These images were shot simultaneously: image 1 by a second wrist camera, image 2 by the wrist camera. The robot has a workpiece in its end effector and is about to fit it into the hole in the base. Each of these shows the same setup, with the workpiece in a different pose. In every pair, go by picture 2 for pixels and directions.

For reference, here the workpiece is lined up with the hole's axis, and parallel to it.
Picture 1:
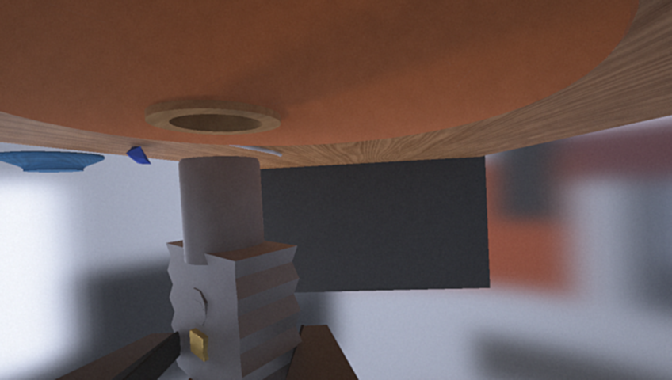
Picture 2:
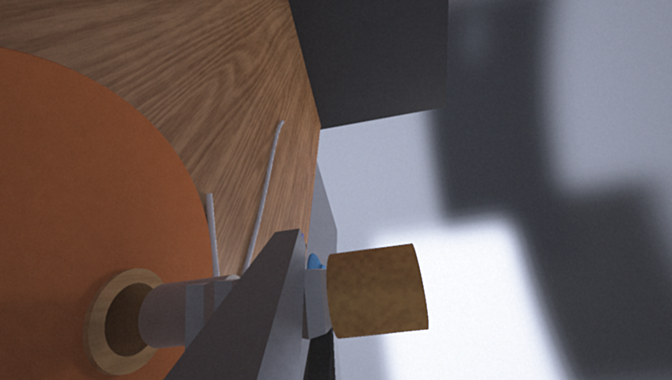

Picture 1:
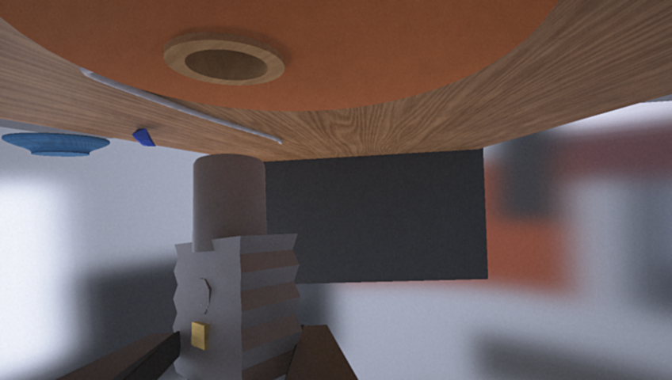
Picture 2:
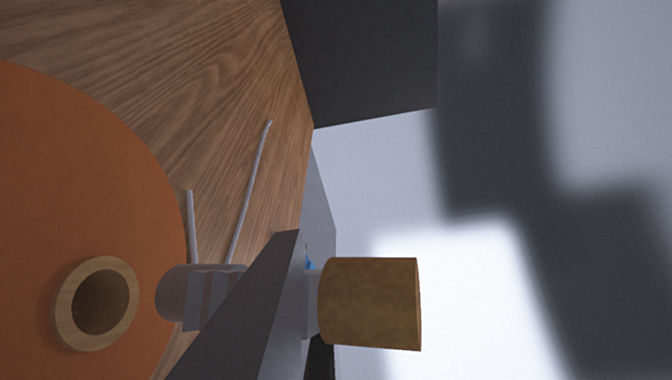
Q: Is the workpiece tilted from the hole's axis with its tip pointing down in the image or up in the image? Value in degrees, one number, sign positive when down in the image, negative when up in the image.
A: -7

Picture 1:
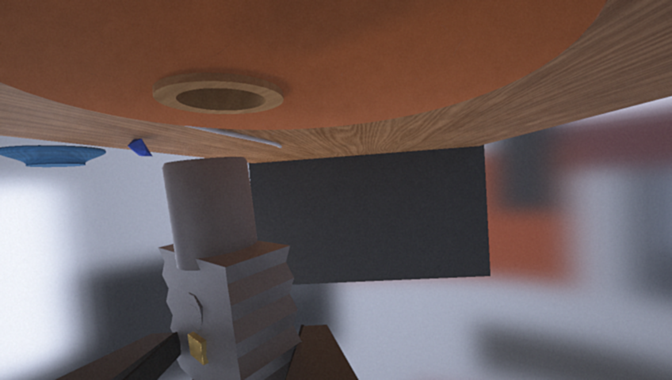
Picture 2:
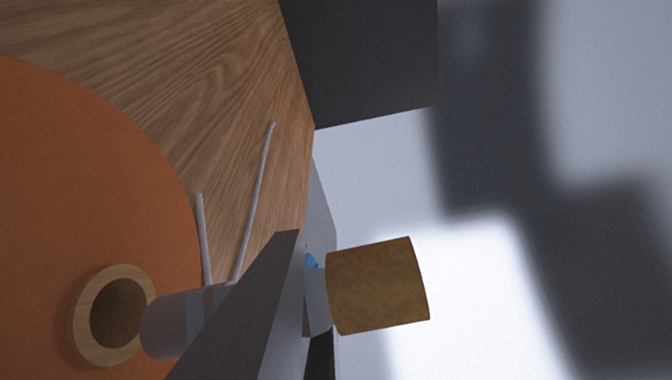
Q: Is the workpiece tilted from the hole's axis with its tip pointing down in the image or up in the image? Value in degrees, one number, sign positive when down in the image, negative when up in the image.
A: +3

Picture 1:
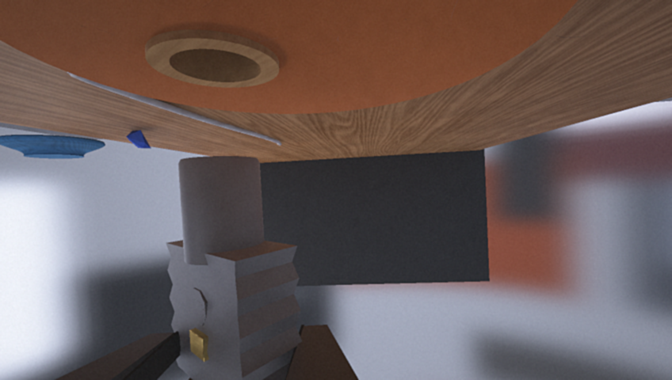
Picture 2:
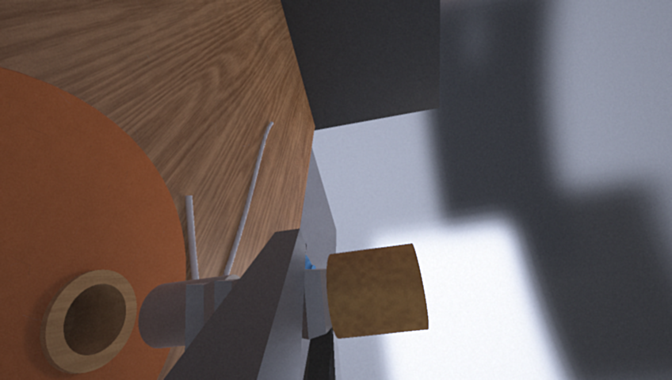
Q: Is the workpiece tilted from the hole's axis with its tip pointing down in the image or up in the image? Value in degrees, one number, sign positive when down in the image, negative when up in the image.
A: 0
